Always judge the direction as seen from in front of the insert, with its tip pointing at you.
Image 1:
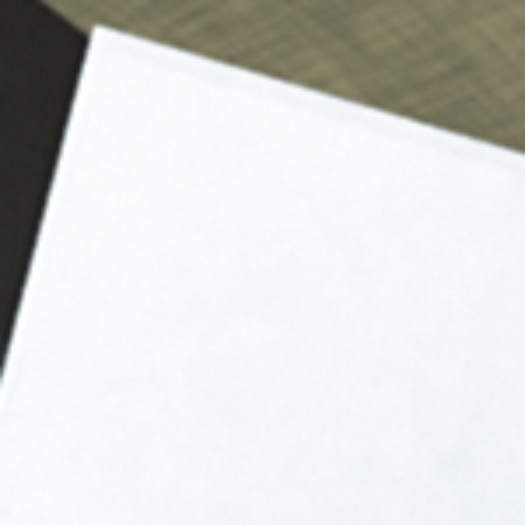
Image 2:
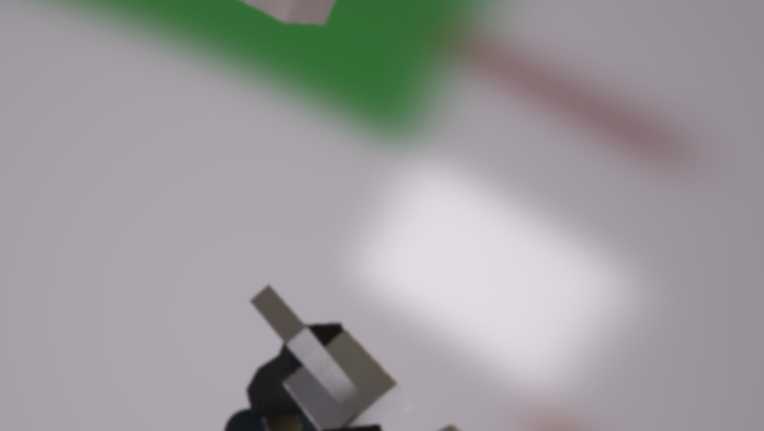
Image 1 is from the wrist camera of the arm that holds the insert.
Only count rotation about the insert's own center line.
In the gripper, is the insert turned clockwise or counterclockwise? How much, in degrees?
counterclockwise, 18 deg
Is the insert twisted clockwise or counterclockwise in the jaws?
counterclockwise
